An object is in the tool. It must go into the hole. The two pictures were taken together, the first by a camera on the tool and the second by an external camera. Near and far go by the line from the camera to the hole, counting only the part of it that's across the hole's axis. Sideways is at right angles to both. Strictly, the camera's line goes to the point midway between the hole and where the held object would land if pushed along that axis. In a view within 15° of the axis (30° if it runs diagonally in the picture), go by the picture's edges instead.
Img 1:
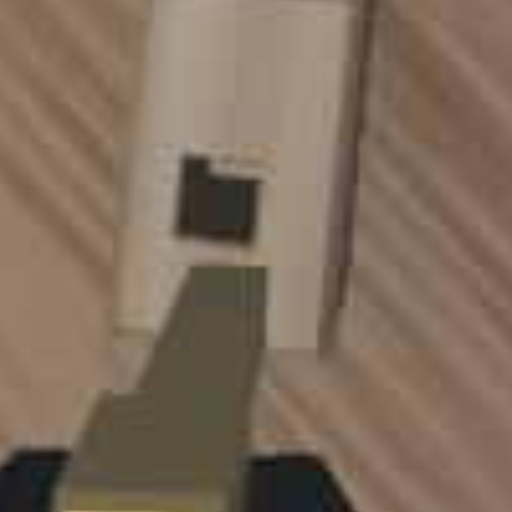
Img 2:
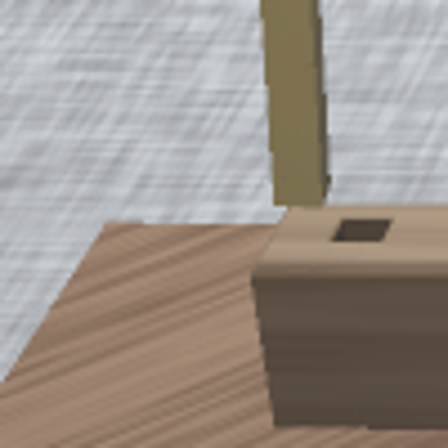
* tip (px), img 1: [227, 306]
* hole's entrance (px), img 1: [218, 201]
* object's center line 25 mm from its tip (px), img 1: [207, 370]
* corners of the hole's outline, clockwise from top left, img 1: [184, 156], [261, 165], [252, 246], [175, 237]
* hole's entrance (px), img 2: [361, 228]
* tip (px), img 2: [302, 194]
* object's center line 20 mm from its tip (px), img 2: [295, 81]
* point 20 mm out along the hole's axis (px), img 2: [345, 114]
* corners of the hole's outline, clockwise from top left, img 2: [342, 217], [392, 217], [380, 240], [330, 240]
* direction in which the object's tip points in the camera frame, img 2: [-0.03, 0.77, 0.64]
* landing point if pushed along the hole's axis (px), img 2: [308, 236]
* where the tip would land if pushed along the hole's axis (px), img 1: [236, 284]
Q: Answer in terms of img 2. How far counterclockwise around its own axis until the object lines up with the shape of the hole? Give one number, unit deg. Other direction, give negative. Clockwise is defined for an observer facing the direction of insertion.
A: -4
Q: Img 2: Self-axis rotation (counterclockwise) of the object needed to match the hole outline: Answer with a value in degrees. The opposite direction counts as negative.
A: -4
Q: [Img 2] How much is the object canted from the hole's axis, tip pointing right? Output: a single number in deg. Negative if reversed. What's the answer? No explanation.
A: -4
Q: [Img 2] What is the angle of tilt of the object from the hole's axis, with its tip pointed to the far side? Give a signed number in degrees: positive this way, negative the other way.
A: 4
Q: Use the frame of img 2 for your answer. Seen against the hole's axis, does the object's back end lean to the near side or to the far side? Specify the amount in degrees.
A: near side, 4°
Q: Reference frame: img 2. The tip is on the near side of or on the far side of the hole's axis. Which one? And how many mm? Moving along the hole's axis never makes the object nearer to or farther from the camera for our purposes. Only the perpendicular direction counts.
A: near side, 0.4 mm
